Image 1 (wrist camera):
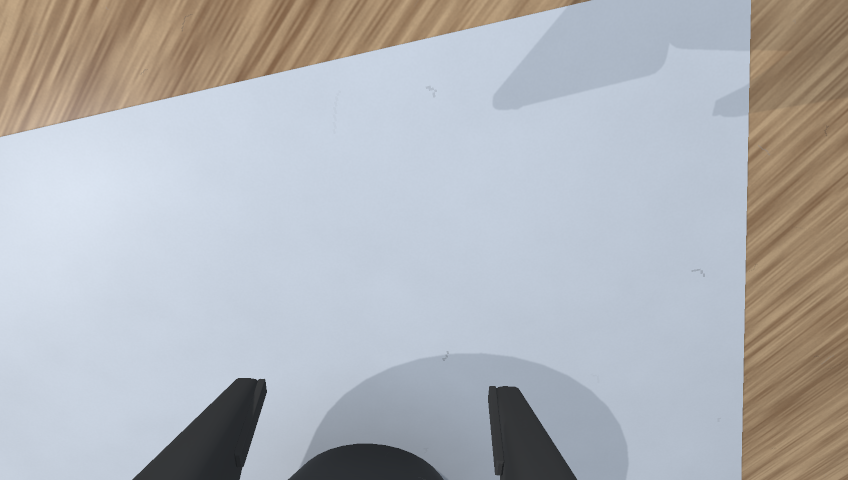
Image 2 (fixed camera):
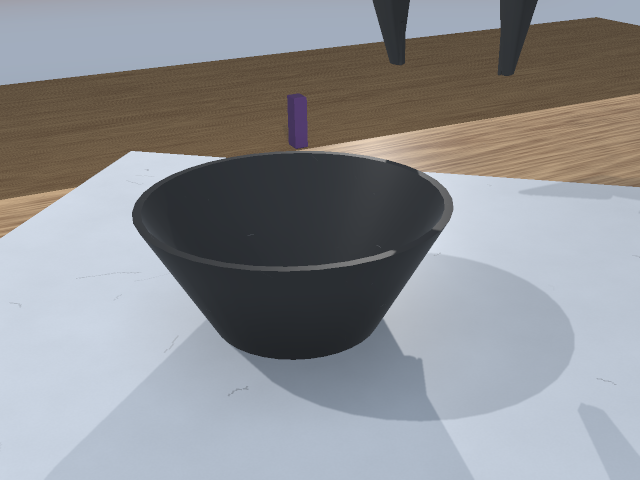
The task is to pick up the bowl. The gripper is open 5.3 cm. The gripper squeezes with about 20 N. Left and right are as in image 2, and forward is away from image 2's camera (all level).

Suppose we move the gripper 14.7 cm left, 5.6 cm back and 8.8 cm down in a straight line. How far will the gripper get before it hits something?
About 10.1 cm
